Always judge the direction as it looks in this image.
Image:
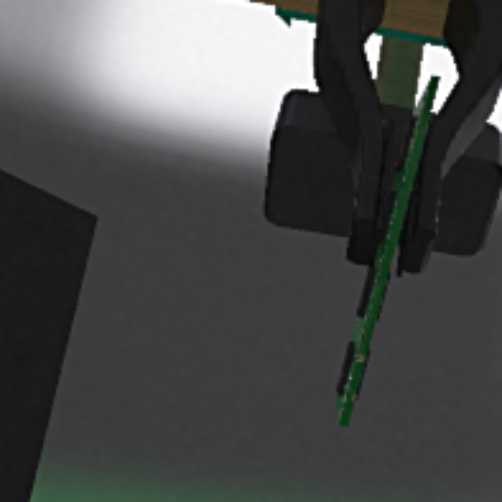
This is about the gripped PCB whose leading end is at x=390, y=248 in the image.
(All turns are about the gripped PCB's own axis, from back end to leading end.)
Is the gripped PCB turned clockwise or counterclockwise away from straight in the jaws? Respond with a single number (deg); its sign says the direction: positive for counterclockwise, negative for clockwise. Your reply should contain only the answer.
-6
